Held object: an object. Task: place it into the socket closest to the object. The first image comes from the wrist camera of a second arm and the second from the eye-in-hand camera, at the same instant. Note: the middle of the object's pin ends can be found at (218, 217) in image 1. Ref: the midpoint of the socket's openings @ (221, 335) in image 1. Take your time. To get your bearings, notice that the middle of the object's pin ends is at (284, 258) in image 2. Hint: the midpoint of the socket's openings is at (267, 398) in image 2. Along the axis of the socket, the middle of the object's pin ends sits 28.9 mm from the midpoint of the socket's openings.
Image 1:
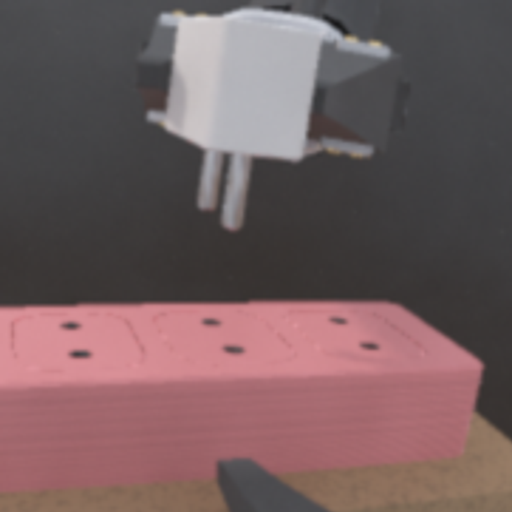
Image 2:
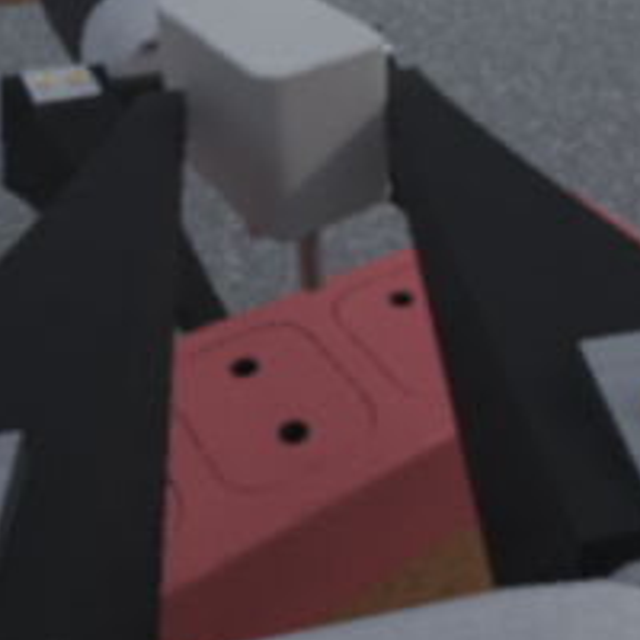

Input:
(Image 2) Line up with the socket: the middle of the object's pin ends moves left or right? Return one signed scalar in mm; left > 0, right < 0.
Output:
3.1
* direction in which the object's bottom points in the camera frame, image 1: [-0.13, 0.90, 0.41]
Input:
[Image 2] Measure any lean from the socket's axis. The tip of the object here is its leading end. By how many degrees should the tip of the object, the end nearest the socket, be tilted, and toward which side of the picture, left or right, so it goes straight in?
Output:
3° to the left
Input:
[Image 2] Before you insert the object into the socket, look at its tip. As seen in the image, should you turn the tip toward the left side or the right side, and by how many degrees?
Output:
The left side, 3 degrees
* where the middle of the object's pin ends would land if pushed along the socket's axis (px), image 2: (285, 393)
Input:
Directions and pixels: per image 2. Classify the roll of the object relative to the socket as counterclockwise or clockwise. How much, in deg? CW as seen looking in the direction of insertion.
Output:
1° counterclockwise
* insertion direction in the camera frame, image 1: [-0.07, 0.91, 0.40]
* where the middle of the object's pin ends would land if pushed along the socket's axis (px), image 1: (208, 334)
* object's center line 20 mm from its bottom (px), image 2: (275, 156)
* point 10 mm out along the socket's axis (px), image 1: (225, 295)
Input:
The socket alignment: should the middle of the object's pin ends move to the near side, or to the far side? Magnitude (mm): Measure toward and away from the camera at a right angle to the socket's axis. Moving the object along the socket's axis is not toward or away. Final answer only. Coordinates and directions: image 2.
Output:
0.8 mm to the near side
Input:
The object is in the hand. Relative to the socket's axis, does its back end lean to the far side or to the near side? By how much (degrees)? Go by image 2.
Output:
0°
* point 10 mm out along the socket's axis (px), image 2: (267, 353)
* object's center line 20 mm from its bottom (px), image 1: (230, 131)
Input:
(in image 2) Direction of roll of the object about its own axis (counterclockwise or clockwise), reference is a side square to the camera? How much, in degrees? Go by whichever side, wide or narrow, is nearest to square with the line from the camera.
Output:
27° counterclockwise
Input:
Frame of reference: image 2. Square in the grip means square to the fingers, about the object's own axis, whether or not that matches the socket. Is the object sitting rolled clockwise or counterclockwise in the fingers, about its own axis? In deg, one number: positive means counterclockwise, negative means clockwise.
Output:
27
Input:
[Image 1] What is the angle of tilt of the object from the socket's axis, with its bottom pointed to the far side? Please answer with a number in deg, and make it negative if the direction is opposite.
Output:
0
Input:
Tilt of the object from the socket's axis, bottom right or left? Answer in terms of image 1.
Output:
left
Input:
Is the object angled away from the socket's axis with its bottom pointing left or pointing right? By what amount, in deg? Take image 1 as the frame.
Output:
3° left
